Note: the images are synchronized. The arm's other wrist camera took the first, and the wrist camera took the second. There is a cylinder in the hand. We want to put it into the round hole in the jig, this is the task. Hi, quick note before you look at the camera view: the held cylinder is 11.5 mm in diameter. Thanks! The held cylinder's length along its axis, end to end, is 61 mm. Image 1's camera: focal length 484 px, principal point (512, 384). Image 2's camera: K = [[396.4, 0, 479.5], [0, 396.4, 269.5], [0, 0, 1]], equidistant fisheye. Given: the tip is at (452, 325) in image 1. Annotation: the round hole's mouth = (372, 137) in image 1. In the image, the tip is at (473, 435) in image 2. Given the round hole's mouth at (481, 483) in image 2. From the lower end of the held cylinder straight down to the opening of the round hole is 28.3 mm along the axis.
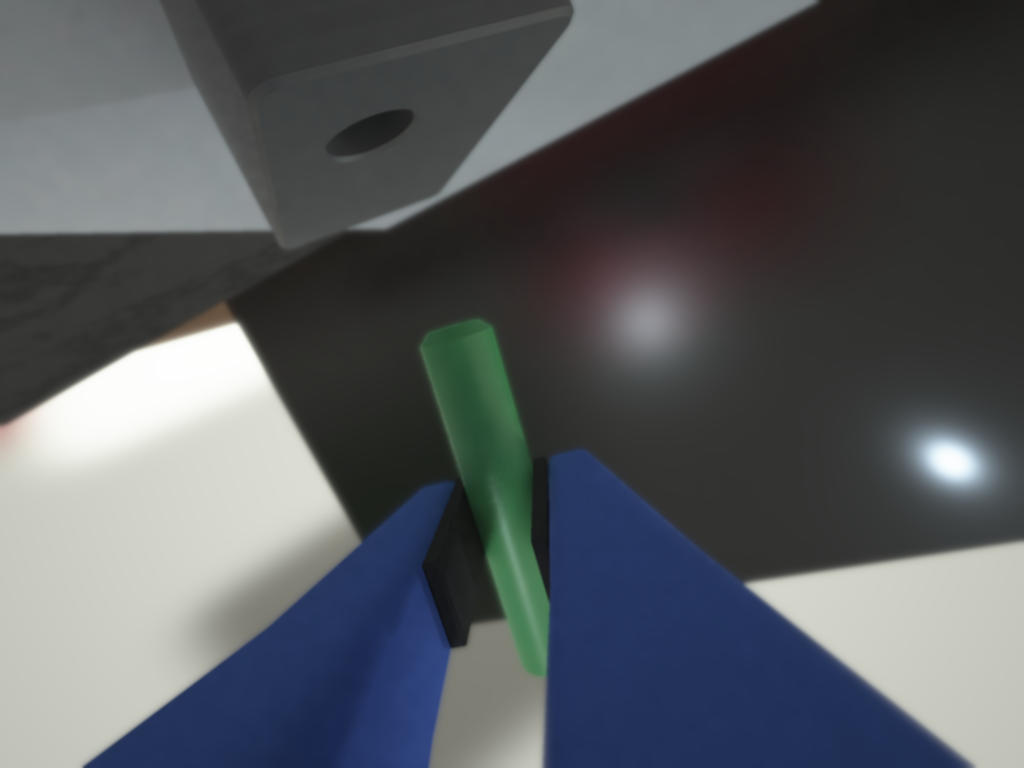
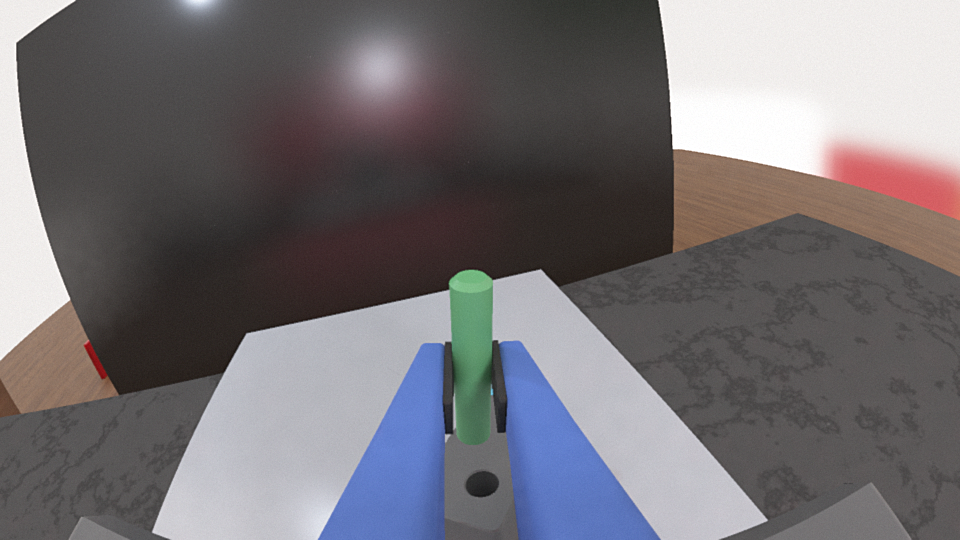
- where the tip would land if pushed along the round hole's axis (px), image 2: (484, 482)
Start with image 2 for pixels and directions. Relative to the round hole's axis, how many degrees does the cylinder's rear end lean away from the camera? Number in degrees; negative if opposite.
-3
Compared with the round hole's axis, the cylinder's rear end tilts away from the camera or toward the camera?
toward
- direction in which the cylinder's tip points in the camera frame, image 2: [0.00, 0.91, 0.42]
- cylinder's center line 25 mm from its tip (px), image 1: (497, 474)
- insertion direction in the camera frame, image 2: [0.14, 0.91, 0.39]
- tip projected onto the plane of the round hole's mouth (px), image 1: (366, 141)
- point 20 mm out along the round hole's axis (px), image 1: (435, 272)
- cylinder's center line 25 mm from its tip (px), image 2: (472, 382)
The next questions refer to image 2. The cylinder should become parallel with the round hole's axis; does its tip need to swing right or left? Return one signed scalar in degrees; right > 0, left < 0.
8
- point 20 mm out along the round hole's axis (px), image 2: (474, 451)
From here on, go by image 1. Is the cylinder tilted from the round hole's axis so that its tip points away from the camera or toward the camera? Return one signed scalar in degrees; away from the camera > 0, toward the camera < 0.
0
